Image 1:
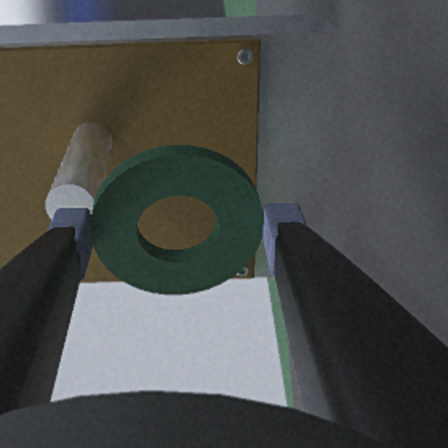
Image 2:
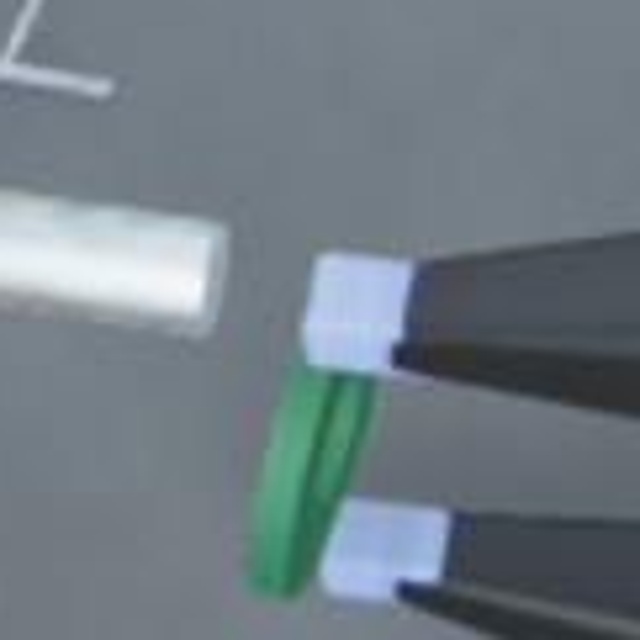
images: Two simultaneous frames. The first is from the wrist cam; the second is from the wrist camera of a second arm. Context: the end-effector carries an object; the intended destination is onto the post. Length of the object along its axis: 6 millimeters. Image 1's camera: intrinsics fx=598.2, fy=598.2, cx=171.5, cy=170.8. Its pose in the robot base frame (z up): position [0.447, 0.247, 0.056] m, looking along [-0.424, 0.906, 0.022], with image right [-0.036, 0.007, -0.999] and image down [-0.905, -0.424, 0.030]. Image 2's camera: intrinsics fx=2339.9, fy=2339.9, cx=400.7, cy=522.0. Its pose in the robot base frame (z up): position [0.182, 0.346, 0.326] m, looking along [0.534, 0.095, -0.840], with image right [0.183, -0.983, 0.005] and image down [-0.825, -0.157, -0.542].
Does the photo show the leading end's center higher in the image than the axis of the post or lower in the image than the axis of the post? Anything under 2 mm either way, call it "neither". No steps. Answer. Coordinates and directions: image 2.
lower
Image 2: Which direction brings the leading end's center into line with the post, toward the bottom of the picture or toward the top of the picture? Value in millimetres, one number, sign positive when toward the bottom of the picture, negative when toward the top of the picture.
-18
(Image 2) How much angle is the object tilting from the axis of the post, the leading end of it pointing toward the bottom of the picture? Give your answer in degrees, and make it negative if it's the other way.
-7
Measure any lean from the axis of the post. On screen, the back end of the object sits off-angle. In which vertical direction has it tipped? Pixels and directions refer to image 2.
Down
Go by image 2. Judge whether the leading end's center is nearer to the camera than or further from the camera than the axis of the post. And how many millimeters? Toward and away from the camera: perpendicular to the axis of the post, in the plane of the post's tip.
26 mm further
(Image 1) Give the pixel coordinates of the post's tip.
(70, 206)
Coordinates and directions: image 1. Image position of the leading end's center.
(176, 218)
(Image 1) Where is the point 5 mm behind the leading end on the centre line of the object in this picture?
(177, 228)
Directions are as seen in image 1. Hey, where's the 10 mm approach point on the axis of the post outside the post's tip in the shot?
(64, 223)
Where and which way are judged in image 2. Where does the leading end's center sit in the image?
(300, 428)
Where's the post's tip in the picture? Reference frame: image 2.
(214, 279)
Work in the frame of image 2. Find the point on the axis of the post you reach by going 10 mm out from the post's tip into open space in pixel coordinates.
(290, 291)
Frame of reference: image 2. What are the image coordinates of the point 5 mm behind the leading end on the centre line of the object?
(334, 438)
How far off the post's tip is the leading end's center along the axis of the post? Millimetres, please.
10 mm
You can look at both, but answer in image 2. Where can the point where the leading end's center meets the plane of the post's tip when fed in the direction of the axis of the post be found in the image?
(229, 417)
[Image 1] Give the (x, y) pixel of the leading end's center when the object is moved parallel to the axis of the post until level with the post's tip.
(176, 201)
